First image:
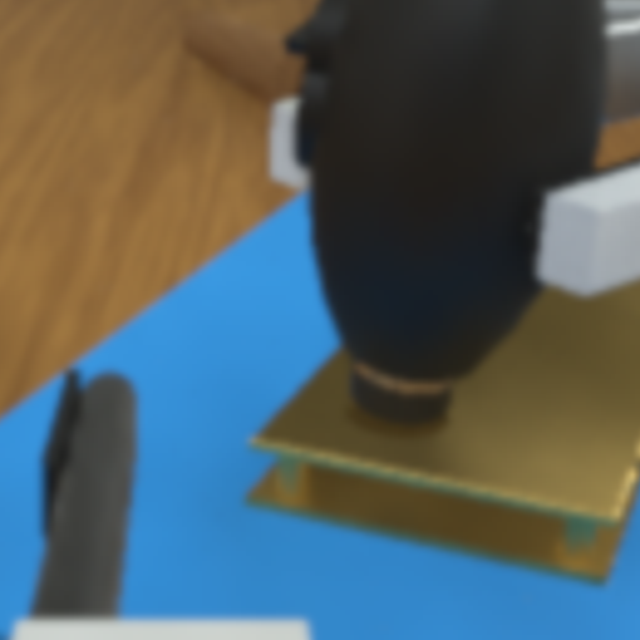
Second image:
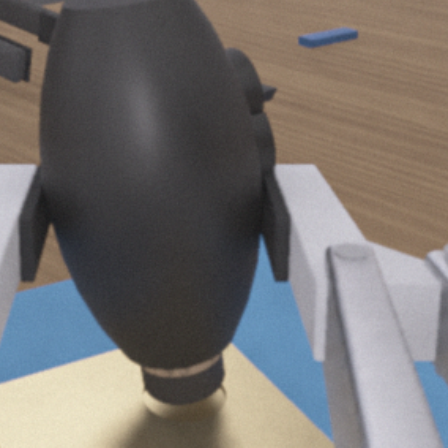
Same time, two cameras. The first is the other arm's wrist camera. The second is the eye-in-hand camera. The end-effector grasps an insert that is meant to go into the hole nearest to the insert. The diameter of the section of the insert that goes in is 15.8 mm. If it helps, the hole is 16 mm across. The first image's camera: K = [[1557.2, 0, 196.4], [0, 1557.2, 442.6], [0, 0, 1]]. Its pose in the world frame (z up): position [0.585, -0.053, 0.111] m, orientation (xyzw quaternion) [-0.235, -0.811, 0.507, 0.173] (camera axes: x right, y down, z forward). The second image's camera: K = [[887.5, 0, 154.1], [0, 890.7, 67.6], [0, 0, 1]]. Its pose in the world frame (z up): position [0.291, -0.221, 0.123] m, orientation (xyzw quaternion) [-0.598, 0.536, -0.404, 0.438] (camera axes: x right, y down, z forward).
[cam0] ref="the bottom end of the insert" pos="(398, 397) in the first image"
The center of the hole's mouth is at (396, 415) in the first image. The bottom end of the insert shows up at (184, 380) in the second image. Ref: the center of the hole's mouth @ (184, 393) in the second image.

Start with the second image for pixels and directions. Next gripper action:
Tilt the insert's rear end 9 deg right and 3 deg to the near side, pivoting on its leading end. Then push it straight in.
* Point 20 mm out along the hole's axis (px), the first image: (409, 291)
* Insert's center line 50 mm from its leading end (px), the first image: (464, 84)
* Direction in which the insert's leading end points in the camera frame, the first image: [-0.10, 0.82, 0.56]
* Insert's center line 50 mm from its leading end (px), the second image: (145, 130)
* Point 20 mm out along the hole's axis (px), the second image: (187, 300)
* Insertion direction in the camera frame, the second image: [-0.01, 0.96, 0.29]
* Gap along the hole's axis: 3 mm
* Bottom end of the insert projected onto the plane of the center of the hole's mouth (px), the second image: (184, 393)
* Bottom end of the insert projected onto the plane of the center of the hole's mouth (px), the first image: (397, 415)
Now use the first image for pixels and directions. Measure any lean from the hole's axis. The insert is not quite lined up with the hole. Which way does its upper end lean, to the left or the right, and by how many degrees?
To the right, 5°
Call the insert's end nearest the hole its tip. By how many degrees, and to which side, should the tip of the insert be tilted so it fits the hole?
5° to the right
